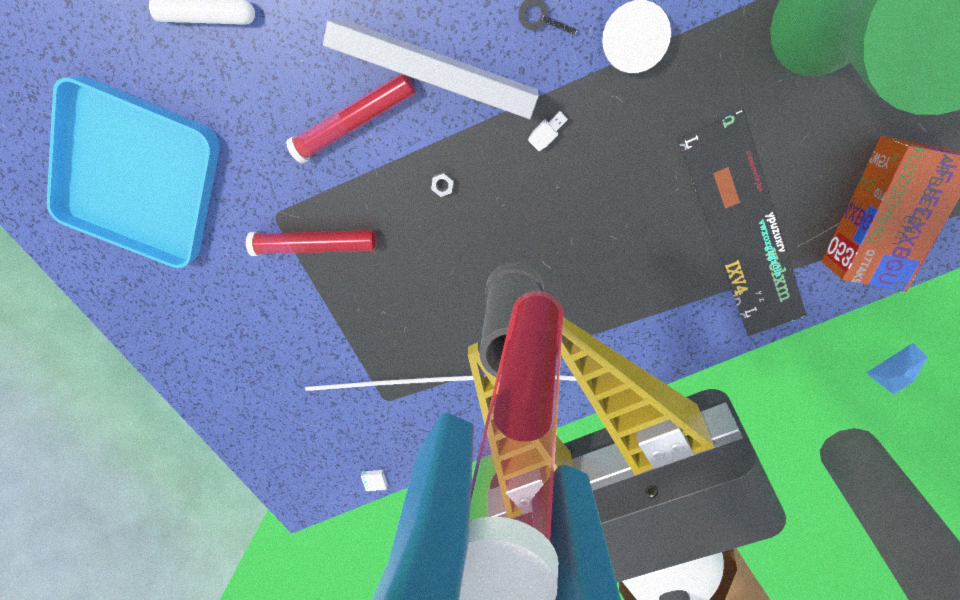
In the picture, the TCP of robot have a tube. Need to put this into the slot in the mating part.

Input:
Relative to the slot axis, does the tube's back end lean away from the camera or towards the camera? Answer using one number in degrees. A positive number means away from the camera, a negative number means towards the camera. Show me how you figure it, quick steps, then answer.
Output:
If it were straight, the tube would be seen about 28° from end-on
It's seen about 27° from end-on
Its back end leans 28 - 27 = 1° towards the camera, so its tip points away from the camera
Answer: -1
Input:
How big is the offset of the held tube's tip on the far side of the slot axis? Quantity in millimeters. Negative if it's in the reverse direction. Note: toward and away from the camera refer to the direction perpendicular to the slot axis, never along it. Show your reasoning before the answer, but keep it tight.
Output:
Tip at (537, 312), slot at (510, 355)
Gap along the axis ≈ 5.2 mm
Pushed straight in, it lands at (537, 305)
Its miss has a component of 50.5 px towards the camera
Scale that way ≈ 2.5 px/mm
Offset = 50.5 / 2.5 = 20.2 mm
Answer: -20.2
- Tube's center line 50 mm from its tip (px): (524, 400)
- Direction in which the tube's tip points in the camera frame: [0.15, -0.42, 0.89]
